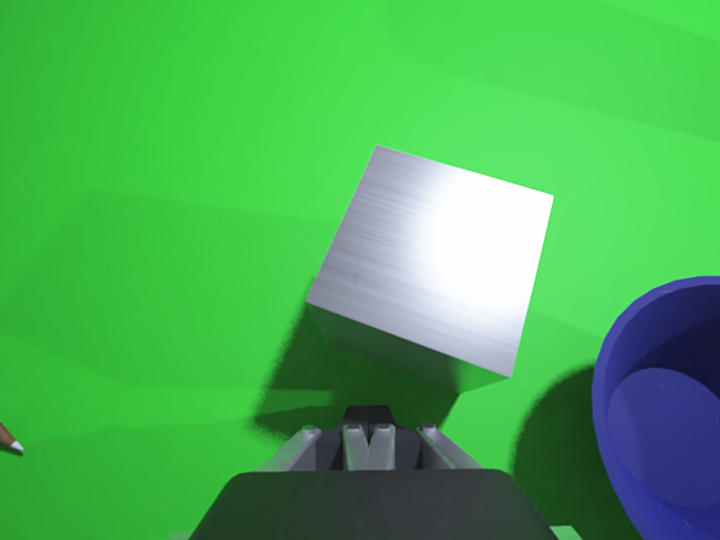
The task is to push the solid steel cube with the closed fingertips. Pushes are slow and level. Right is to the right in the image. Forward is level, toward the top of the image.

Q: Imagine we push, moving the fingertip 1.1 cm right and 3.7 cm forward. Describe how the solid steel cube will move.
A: It slides along with almost no turn.

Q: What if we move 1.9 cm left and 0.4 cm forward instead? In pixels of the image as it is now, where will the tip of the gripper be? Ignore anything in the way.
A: [323, 422]
